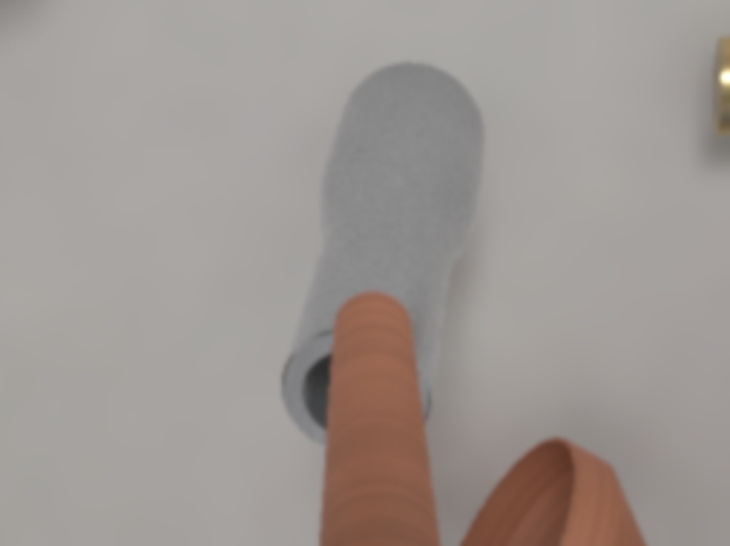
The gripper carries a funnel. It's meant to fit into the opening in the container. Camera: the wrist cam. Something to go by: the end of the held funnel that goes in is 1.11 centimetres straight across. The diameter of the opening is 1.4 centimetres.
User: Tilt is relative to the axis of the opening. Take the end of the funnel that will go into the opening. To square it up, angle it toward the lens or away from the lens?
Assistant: Toward the lens

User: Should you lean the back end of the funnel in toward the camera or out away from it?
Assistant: away

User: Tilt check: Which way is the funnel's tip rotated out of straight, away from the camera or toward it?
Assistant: The tip is rotated 5° away from the camera.

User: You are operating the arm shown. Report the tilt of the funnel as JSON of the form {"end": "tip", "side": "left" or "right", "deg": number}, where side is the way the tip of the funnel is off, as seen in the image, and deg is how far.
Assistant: {"end": "tip", "side": "left", "deg": 7}

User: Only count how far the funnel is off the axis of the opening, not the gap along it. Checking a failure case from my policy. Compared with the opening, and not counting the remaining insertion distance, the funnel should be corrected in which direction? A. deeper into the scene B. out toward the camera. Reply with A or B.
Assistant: A

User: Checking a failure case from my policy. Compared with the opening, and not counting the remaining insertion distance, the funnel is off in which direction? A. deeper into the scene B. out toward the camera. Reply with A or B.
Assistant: B

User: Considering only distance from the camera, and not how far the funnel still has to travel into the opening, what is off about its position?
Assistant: It is too close to the camera
